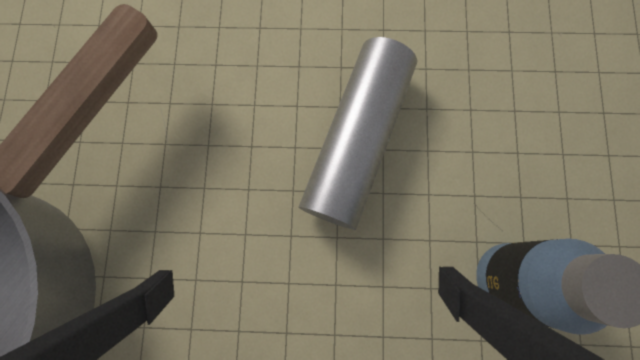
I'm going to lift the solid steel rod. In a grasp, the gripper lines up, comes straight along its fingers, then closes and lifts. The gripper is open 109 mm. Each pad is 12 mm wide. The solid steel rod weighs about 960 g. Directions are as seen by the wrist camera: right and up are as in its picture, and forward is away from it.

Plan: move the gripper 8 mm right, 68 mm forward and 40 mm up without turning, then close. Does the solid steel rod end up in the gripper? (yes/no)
no

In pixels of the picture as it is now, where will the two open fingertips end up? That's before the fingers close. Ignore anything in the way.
(231, 184) and (417, 181)

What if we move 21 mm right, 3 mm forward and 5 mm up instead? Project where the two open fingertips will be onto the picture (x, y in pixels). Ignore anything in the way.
(225, 269) and (485, 266)
